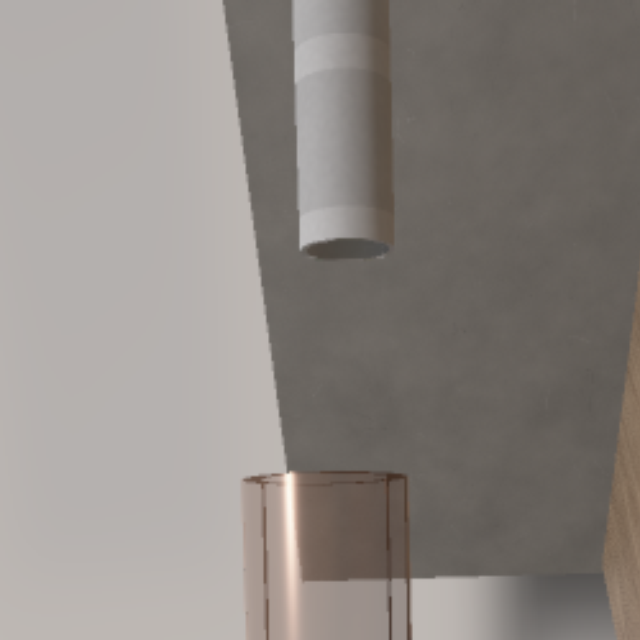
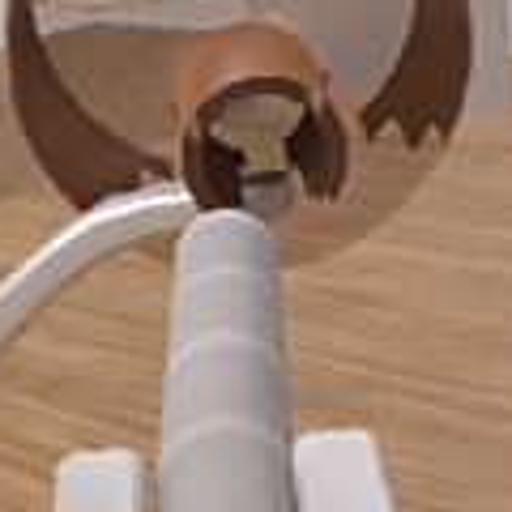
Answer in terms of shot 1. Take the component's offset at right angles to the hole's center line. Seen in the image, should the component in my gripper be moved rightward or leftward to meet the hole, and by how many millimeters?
Leftward, 3 mm
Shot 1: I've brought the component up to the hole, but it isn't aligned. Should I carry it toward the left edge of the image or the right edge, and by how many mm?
The left edge, 3 mm
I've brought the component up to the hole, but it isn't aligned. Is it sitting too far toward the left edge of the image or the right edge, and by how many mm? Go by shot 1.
The right edge, 3 mm
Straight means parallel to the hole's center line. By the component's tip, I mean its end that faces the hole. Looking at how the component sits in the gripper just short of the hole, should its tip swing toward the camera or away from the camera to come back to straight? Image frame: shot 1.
Its tip should swing 2° toward the camera.
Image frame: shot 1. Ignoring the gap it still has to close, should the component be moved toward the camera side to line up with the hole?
No
